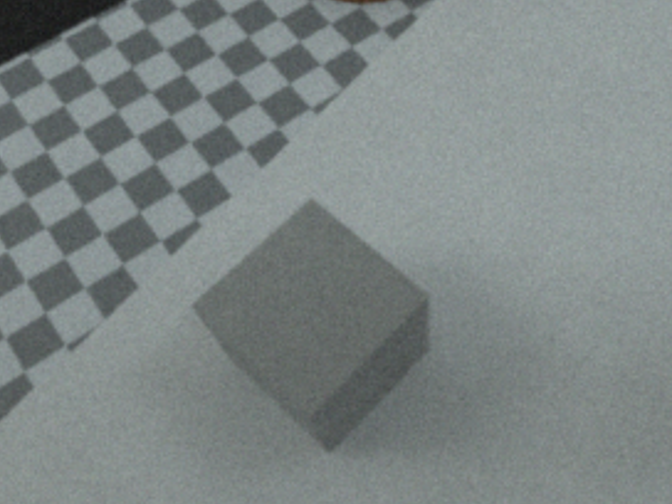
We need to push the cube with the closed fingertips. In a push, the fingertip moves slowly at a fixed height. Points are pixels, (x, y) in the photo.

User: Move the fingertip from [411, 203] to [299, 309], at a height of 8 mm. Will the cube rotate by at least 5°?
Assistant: Yes.
